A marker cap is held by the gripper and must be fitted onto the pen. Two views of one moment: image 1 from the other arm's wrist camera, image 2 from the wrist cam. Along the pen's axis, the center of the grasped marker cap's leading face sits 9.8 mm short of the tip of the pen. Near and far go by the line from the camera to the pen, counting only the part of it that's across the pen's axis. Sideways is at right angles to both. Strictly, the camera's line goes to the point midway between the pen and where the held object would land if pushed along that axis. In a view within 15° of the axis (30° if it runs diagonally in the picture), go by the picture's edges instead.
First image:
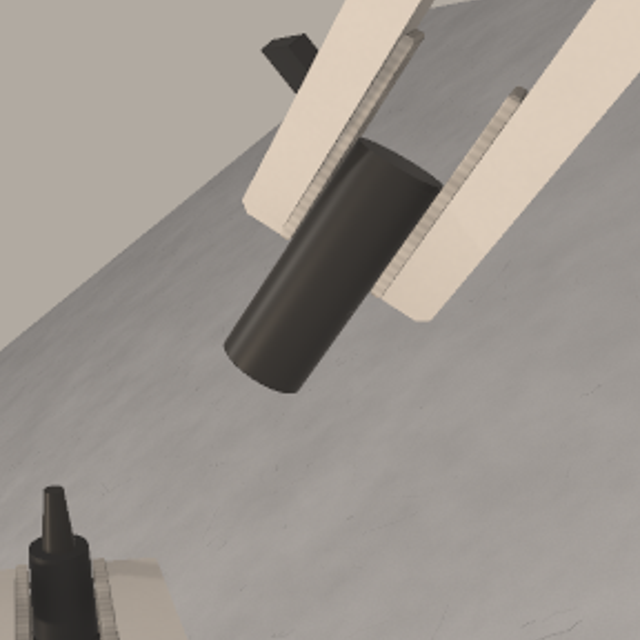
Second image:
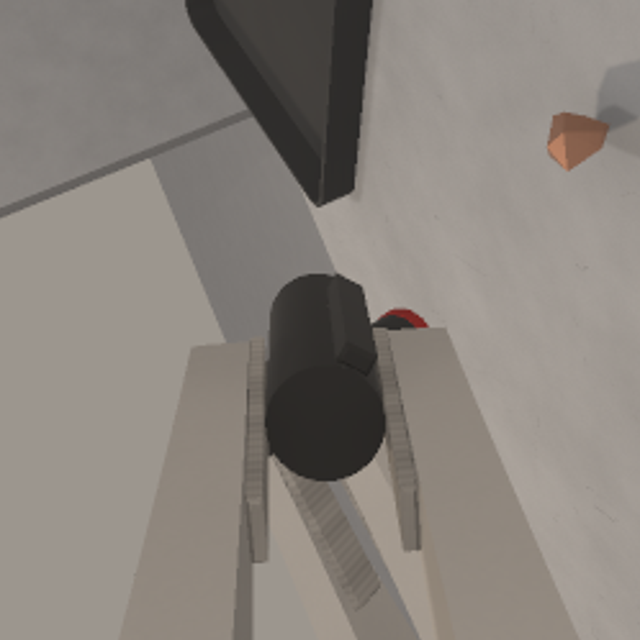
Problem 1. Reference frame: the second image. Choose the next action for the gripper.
Tilt the marker cap's tail end 17° toward the top of the picture and 29° further from the camera, pivoting on its leading end. Move the marker cap 10.6 mm toward the bottom of the picture and 34.3 mm further from the camera. Then guide it straight on.
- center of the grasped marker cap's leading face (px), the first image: (260, 366)
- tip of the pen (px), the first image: (53, 489)
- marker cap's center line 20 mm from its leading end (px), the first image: (336, 255)
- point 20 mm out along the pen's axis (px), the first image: (41, 347)
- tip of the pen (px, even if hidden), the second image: (252, 456)
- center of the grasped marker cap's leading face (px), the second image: (316, 318)
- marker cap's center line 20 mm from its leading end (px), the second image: (321, 371)
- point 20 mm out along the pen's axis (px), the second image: (171, 518)
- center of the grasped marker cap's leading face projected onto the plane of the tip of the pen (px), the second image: (353, 295)
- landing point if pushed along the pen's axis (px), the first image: (262, 429)
